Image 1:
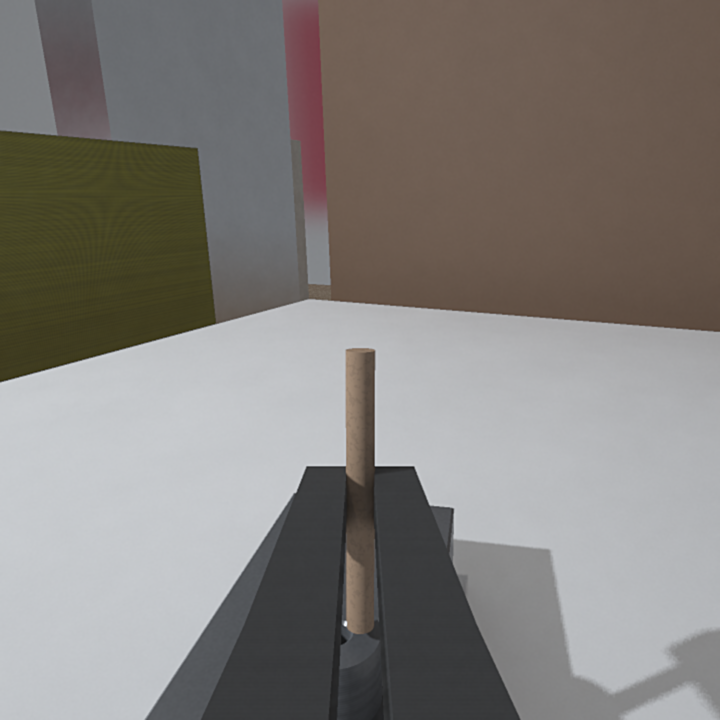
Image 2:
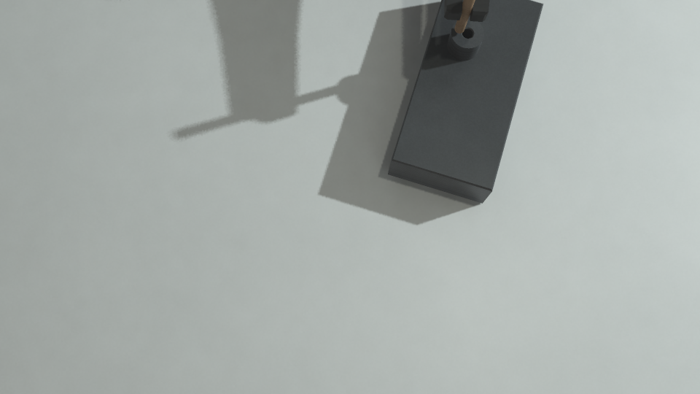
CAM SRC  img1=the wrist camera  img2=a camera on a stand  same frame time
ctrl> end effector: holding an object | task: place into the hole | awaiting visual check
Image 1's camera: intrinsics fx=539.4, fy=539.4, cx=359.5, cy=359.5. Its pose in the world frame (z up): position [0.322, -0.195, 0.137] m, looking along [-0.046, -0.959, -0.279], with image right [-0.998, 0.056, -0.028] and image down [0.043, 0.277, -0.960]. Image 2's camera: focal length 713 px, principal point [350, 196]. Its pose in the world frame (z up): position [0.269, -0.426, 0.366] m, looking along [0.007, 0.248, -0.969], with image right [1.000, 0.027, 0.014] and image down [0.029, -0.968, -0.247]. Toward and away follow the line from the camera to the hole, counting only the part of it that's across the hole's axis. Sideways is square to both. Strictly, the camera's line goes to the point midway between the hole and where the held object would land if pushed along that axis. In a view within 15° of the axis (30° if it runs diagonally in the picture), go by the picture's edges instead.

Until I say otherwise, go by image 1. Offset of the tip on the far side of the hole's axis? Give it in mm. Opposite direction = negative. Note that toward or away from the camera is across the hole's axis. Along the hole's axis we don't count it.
-1
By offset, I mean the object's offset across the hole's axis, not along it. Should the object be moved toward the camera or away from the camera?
away from the camera
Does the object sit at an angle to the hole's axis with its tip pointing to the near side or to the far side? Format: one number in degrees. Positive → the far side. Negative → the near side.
-6
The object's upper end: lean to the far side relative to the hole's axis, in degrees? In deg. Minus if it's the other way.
+6
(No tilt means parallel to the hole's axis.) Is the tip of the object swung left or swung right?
It's swung left.
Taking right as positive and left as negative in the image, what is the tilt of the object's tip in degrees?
-2°
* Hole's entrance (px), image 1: [336, 632]
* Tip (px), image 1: [360, 624]
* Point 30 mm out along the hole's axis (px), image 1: [328, 473]
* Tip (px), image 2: [459, 28]
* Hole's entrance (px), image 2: [467, 33]
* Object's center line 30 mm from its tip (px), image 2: [468, 1]
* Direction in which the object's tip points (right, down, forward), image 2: [0.02, 0.14, 0.99]
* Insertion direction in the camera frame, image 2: [-0.01, 0.25, 0.97]
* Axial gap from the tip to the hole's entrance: 2 mm
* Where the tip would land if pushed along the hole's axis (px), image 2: [458, 30]
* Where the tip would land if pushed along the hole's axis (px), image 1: [360, 635]
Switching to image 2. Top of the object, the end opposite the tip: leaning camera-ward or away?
Camera-ward
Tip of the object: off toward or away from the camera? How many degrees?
Away, 7°
